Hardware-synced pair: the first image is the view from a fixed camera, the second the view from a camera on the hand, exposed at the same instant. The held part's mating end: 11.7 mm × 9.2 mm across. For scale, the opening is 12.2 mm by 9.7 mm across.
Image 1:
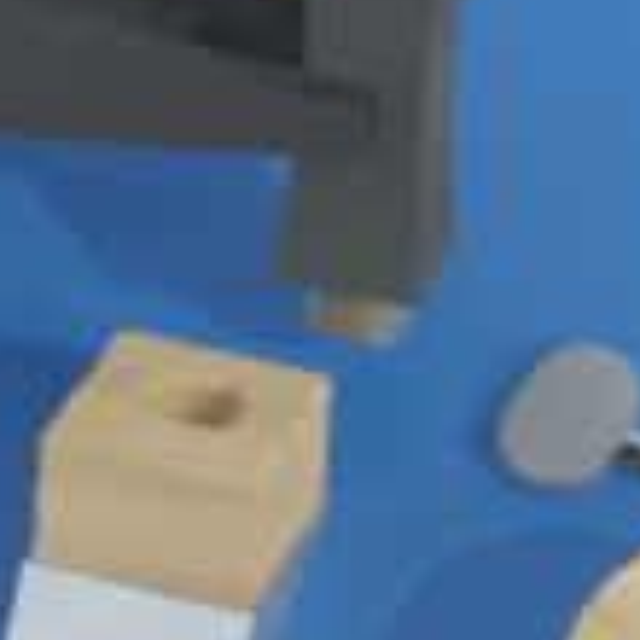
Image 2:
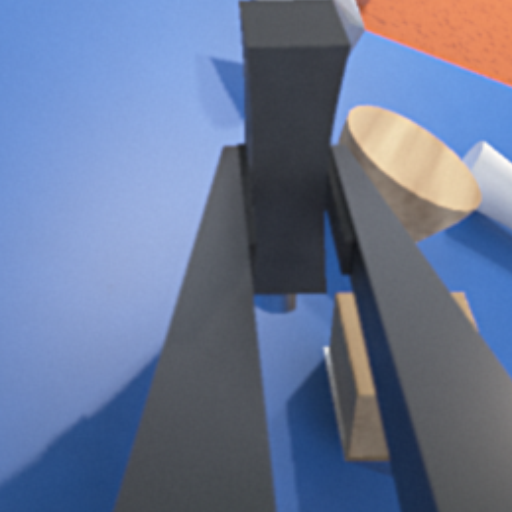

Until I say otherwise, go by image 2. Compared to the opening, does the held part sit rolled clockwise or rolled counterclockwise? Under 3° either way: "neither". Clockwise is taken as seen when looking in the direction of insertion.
neither
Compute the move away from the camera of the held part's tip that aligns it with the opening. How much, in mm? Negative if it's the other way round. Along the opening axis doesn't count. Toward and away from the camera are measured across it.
-6
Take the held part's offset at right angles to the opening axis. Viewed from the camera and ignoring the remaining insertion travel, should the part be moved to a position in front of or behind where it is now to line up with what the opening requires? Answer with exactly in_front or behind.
in_front
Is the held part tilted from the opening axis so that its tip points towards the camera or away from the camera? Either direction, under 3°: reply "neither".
neither
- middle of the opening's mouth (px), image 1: [189, 404]
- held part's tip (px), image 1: [359, 325]
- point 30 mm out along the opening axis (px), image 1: [204, 178]
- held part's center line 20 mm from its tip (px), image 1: [371, 179]
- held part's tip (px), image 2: [276, 294]
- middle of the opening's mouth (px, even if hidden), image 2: [413, 339]
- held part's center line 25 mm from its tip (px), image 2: [281, 197]
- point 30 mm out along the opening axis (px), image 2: [435, 217]
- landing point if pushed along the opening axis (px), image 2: [276, 294]
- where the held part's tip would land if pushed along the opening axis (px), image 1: [359, 326]
